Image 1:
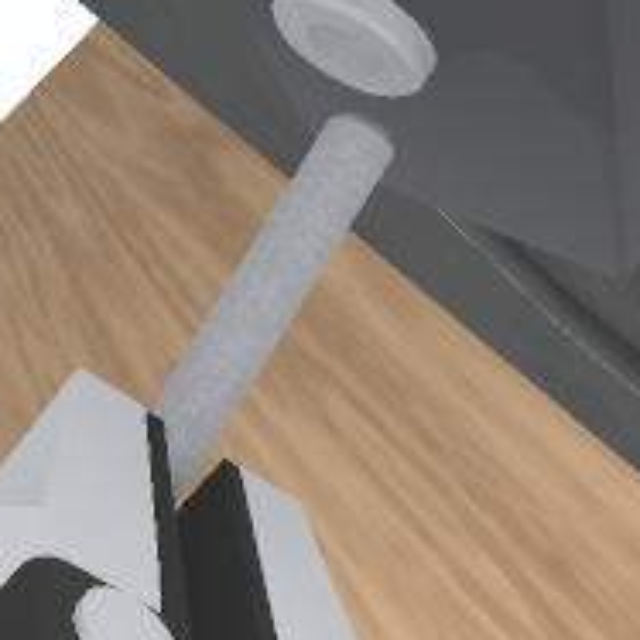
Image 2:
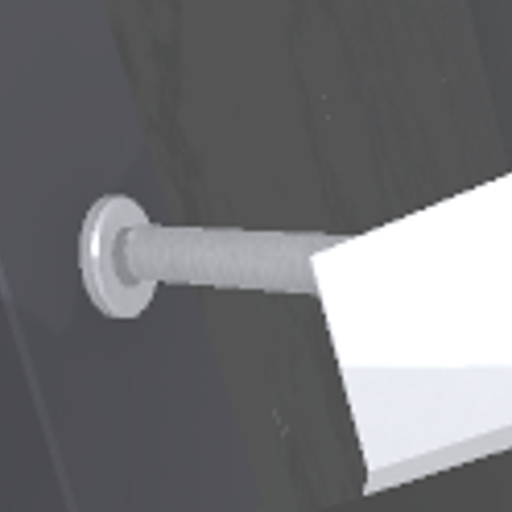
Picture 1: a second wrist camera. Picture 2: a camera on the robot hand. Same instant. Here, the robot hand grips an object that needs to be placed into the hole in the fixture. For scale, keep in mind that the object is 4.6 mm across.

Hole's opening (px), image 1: (343, 50)
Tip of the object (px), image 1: (367, 127)
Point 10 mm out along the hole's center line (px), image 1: (257, 191)
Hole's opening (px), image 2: (128, 256)
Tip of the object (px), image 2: (133, 251)
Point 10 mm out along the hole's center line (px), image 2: (222, 263)
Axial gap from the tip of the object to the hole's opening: 3 mm
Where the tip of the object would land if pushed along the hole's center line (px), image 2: (105, 249)
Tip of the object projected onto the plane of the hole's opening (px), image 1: (394, 83)
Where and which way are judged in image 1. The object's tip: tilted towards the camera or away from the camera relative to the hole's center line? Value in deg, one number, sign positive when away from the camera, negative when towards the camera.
0
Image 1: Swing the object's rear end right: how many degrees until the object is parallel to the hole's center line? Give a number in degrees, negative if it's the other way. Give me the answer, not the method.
0
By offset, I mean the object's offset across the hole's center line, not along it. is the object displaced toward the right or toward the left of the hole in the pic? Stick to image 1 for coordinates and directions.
toward the right
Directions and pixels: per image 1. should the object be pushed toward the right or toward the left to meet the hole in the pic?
toward the left
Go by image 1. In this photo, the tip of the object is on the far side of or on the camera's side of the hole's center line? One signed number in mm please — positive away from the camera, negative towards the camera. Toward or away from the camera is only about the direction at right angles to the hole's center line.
0
